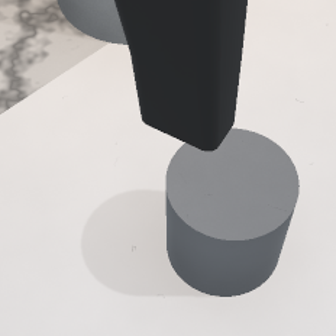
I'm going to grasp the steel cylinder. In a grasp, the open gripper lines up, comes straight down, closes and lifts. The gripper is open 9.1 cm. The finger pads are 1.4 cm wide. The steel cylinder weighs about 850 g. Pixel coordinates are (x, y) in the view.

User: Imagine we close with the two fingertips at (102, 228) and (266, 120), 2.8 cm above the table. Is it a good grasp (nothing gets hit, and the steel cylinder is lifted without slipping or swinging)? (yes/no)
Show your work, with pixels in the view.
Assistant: Way in: clear.
The fingers overlap it by 2.4 cm from their tips.
They meet a corner or a slope.
That's too steep for friction to hold.
Answer: no
